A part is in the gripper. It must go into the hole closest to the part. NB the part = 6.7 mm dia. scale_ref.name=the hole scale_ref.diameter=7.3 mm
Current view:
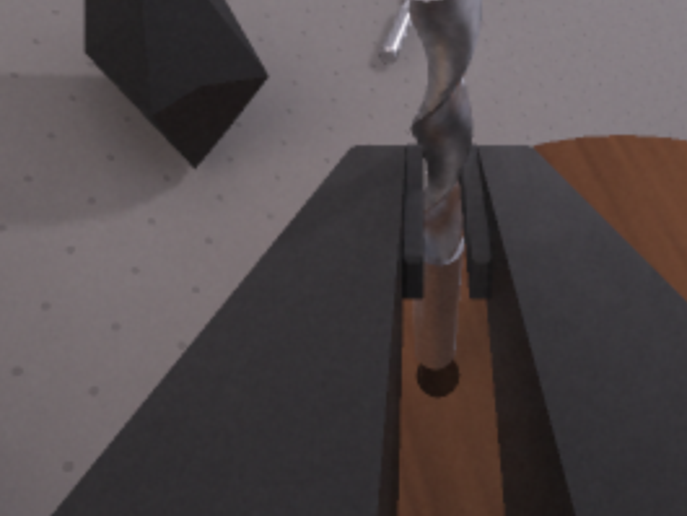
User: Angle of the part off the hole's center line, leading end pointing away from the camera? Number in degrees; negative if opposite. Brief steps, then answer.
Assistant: If it were straight, the part would be seen about 19° from end-on
It's seen about 23° from end-on
Its tail end leans 23 - 19 = 4° away from the camera, so its leading end points towards the camera
So: -4
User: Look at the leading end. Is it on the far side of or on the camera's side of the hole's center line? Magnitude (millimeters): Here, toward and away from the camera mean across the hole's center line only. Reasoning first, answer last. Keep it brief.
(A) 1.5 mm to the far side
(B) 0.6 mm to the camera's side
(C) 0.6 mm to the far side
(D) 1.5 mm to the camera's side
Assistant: Leading end at (434, 350), hole at (438, 375)
Gap along the axis ≈ 7.8 mm
Pushed straight in, it lands at (437, 366)
Its miss has a component of 8.8 px away from the camera
Scale that way ≈ 6.02 px/mm
Offset = 8.8 / 6.02 = 1.5 mm
So: A
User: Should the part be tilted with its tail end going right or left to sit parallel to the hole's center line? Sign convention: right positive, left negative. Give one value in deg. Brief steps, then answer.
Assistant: Leading end at (434, 350)
50 mm back along its center line: (440, 165)
If it were straight, that would be at (405, 193)
The difference has a component of 39.8 px right
At about 9.06 px/mm, that's 39.8 / 9.06 = 4.4 mm
Its tail end leans asin(4.4 / 50) = 5° that way, so its leading end points left
So: -5
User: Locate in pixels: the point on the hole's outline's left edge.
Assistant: (416, 379)
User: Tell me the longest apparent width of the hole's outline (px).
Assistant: 44
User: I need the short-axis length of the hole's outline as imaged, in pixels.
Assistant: 43
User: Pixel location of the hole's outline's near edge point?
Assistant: (442, 397)
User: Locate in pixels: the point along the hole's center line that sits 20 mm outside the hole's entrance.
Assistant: (429, 332)
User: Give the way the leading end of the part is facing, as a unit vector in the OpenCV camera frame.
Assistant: [0.00, 0.67, 0.74]
